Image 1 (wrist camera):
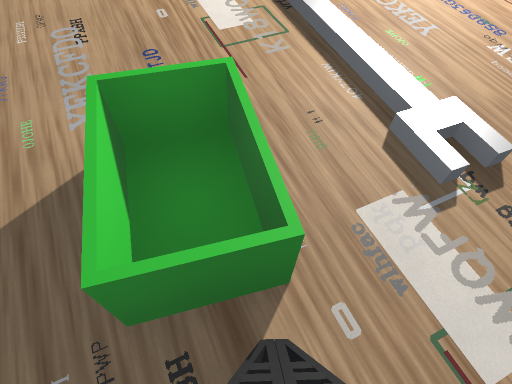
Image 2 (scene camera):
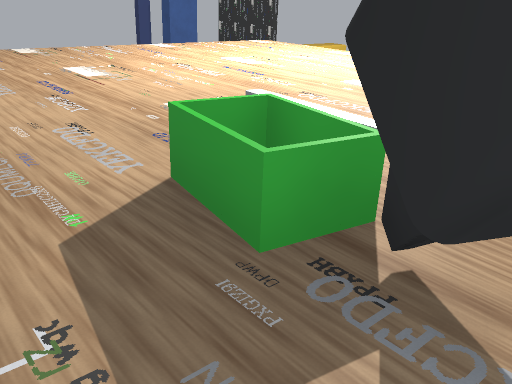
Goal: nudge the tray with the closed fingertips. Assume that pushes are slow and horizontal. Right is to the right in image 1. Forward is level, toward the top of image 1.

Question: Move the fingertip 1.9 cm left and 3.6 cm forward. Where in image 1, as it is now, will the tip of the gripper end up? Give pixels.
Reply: [223, 257]

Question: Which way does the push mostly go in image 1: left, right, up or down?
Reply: up

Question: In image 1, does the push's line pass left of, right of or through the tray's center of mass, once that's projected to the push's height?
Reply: Through it

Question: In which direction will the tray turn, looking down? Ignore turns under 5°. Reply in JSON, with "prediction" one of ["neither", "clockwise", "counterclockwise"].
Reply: {"prediction": "neither"}

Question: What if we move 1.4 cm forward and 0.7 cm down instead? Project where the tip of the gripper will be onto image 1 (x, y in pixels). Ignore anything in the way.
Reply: [271, 320]
